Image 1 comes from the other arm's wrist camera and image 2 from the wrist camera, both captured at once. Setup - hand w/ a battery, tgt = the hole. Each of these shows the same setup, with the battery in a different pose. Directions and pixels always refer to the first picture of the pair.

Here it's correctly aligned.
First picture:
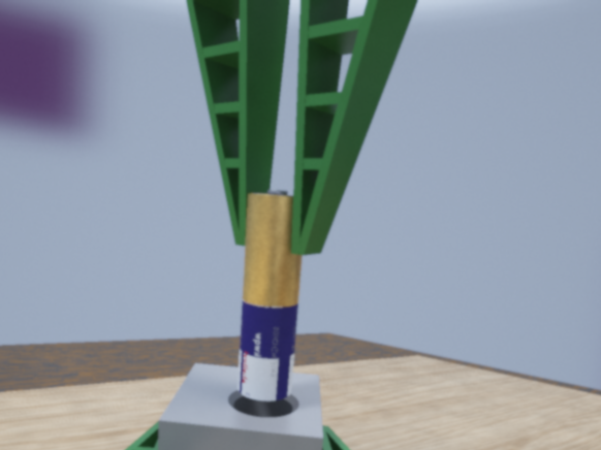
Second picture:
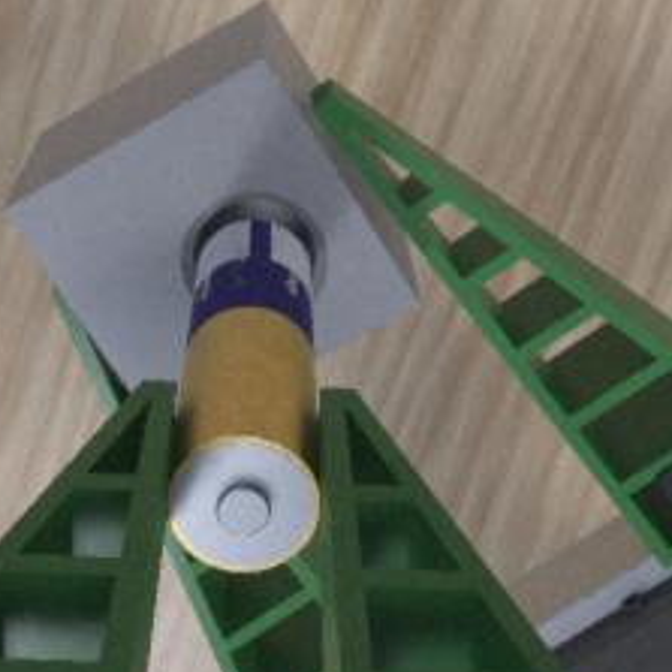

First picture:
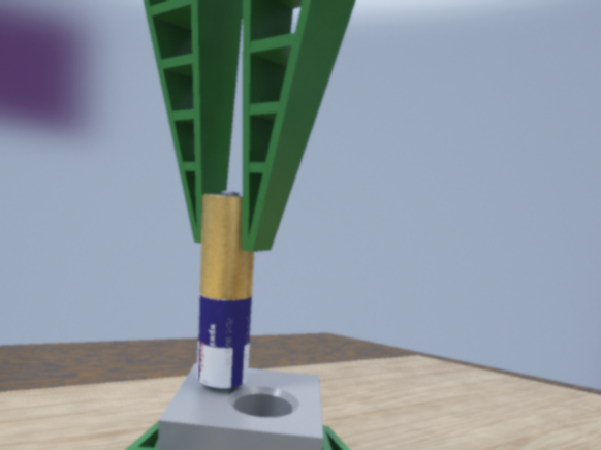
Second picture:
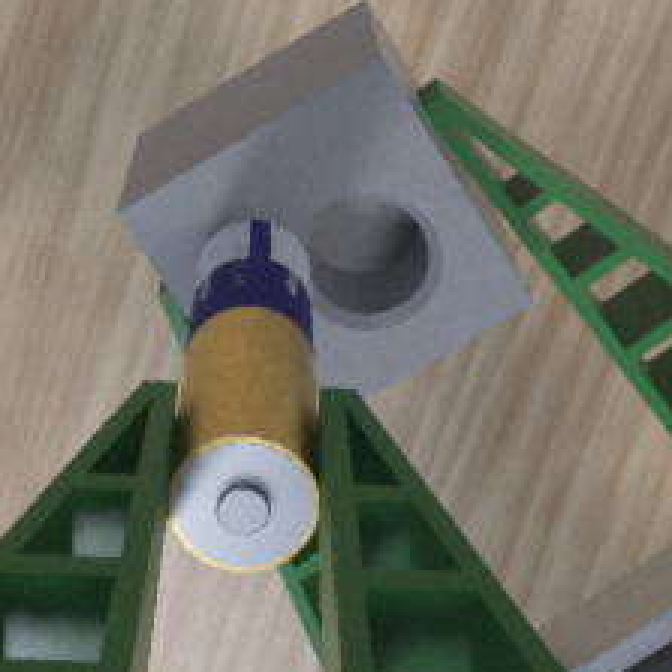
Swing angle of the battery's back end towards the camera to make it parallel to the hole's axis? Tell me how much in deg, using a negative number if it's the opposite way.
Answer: 0.0
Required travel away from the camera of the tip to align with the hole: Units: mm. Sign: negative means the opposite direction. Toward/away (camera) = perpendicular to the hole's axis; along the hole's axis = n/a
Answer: -11.3
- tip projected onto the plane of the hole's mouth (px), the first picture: (222, 385)
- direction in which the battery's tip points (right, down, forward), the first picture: [-0.05, 0.97, 0.25]
